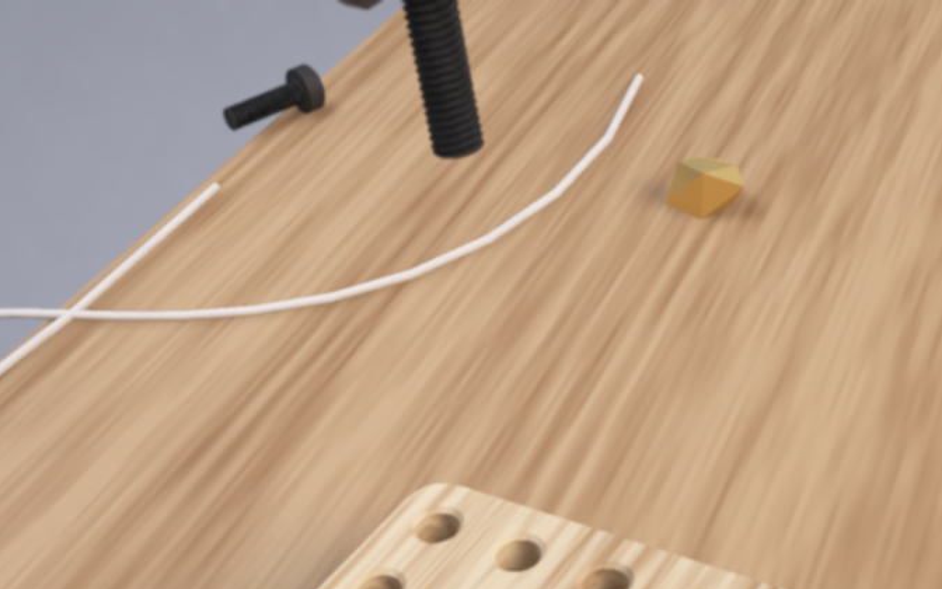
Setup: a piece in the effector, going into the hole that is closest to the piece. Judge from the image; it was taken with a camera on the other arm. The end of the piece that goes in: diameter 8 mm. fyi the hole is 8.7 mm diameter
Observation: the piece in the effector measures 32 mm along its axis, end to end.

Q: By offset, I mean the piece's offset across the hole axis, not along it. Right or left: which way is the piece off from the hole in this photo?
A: It's off to the right.

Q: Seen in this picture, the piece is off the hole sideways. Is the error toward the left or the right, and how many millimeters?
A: Toward the right, 3.0 mm

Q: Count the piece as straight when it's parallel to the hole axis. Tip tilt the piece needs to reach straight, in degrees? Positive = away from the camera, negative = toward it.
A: +2°
